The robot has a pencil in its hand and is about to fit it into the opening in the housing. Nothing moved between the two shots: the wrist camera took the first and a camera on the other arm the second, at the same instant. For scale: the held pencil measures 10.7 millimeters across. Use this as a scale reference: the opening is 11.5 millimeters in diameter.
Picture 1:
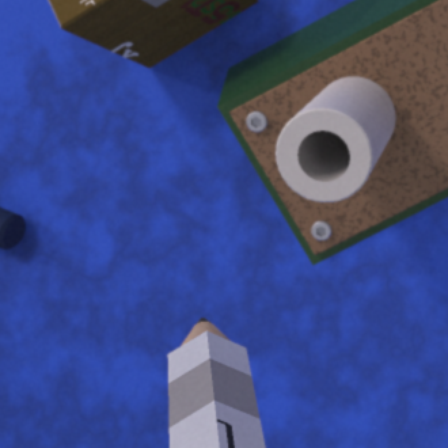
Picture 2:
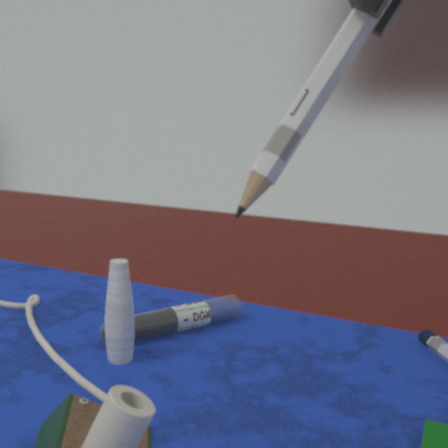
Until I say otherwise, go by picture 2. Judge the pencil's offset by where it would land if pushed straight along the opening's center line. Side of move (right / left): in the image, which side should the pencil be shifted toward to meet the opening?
Left
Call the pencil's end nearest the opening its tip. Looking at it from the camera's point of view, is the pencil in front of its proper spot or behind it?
front
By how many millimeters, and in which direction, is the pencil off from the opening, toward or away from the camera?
2.4 mm toward the camera
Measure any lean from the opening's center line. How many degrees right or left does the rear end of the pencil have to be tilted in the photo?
5° left.
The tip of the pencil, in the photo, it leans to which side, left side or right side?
left
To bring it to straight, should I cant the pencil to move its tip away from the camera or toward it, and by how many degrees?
Tip away from the camera, 17°
